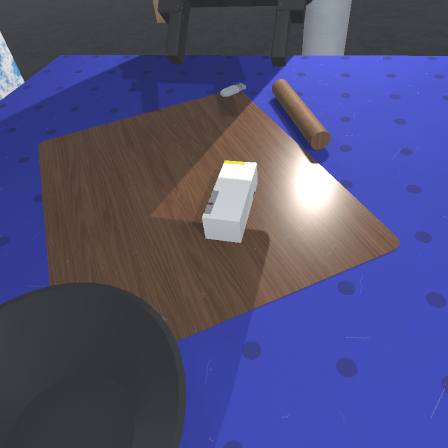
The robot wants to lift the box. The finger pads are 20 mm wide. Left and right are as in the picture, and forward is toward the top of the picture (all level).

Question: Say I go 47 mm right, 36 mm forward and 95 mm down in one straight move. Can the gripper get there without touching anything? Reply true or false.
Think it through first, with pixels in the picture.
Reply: Path of the gripper's tip: [224, 61] to [272, 129]
Height above the table: 99 mm to 4 mm
After 84 mm, a finger hits the rod at [312, 119].
Answer: false
